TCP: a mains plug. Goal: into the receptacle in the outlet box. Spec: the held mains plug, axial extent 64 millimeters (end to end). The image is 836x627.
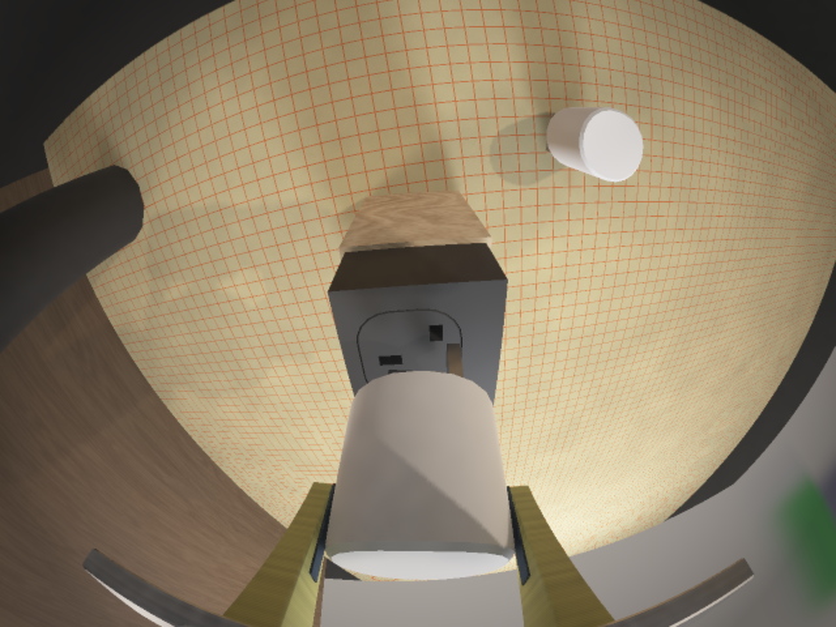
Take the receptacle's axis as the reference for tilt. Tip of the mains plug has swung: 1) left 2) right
2

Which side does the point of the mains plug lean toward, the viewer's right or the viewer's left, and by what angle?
The viewer's right, 3°

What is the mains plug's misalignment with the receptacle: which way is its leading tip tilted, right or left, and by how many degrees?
Right, 3 degrees

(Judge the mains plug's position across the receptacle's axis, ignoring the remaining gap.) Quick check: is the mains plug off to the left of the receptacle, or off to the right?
It's off to the right.

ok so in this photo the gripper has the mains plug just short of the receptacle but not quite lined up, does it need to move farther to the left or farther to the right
farther to the left

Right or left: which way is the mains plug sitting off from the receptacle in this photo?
right

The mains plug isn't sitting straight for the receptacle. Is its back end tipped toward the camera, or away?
Away

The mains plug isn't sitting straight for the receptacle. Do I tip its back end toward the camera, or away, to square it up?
Toward

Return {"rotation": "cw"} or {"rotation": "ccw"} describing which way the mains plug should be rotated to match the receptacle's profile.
{"rotation": "ccw"}
